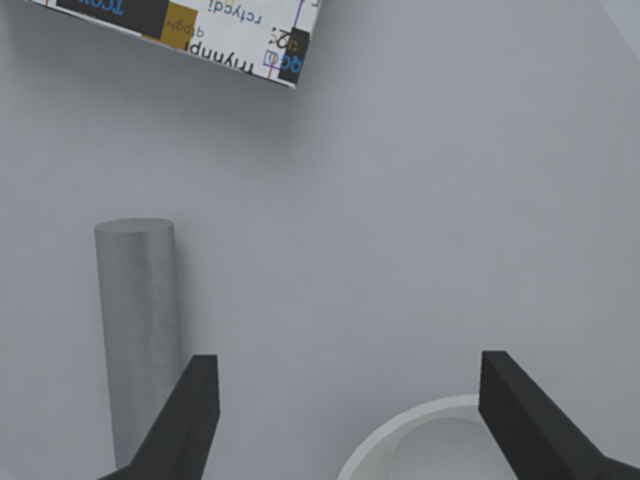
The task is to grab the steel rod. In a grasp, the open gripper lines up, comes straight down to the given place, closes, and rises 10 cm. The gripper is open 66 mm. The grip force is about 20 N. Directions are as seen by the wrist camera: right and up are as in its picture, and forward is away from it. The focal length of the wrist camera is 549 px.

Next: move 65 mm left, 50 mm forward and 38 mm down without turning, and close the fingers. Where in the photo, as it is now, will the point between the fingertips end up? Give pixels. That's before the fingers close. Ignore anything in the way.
(151, 455)

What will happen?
It's held firmly, and lifts cleanly.

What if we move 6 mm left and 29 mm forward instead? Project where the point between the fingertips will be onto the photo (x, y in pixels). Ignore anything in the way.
(325, 358)

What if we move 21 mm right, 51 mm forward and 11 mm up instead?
(402, 313)

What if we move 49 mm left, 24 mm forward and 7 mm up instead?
(180, 340)

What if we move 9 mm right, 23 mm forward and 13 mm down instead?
(377, 406)

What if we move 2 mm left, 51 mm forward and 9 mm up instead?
(335, 319)
